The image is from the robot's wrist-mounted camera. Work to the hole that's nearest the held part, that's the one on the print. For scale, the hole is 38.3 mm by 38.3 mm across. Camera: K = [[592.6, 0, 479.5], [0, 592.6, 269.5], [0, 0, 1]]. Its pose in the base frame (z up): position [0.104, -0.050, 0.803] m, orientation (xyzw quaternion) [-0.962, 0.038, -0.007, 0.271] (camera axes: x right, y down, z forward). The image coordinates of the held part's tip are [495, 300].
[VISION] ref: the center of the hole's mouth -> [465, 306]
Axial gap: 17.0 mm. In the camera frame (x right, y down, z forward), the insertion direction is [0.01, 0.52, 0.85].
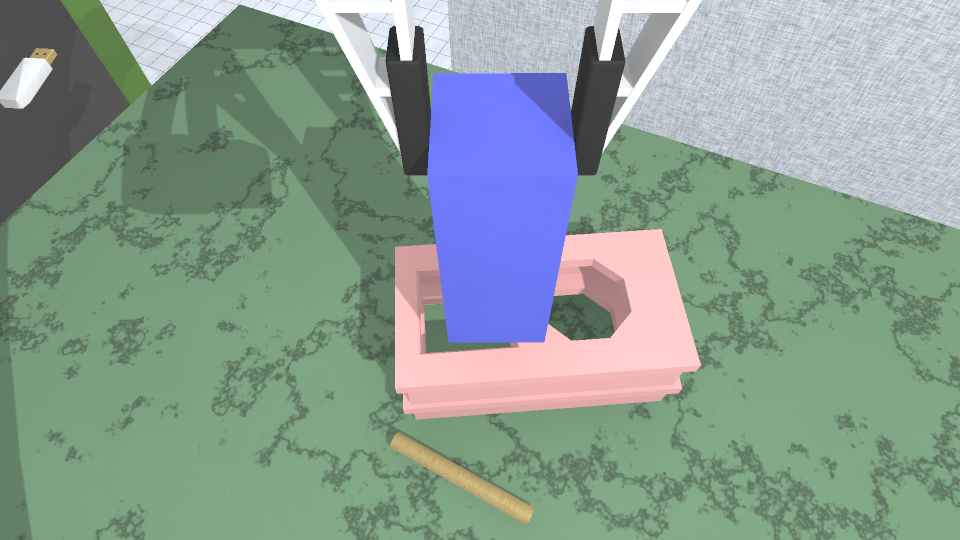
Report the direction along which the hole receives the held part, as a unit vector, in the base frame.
[0.00, 0.00, -1.00]
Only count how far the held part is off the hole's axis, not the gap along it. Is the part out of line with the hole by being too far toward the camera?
Yes
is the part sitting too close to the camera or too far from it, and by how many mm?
too close to the camera, 7 mm
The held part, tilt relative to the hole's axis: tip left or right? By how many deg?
Right, 0.1 degrees
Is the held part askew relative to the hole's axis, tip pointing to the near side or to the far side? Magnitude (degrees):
Near side, 0.3 degrees
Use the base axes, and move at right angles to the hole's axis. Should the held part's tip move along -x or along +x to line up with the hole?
-x
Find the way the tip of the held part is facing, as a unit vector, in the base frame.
[0.00, -0.01, -1.00]
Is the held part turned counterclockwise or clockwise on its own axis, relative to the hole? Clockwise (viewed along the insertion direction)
Clockwise
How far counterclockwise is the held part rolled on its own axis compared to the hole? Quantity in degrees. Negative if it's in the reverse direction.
-4.4
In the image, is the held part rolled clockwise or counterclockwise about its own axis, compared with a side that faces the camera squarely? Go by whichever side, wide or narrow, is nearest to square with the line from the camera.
Counterclockwise
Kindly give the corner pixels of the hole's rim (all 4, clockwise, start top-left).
[418, 270], [507, 264], [516, 345], [420, 352]
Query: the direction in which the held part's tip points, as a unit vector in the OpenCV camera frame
[0.01, 0.53, 0.85]
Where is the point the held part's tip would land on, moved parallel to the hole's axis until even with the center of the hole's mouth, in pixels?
[495, 320]
